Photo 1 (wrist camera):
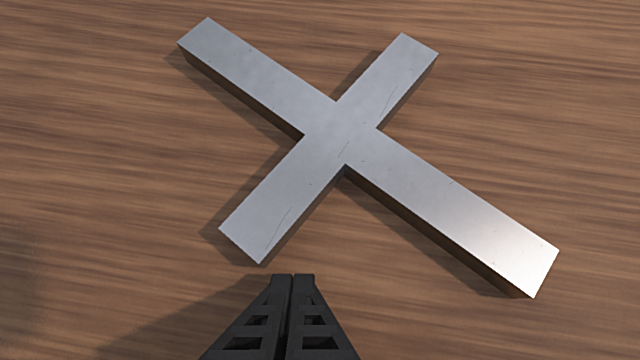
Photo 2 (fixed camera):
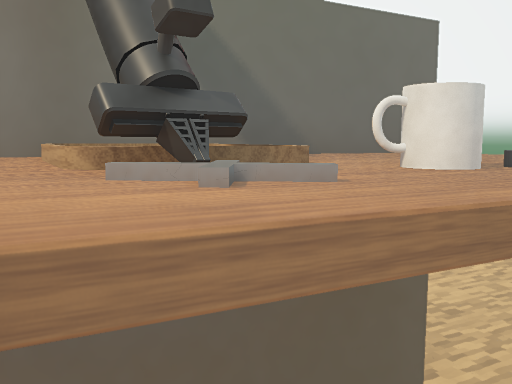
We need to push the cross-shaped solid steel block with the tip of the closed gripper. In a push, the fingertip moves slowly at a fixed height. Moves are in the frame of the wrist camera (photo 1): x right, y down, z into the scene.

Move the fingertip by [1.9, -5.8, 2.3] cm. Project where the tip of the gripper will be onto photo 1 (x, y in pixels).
[346, 129]

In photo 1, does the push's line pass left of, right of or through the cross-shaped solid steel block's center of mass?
Through it

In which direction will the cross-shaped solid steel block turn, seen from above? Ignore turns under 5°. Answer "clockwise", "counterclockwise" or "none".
none
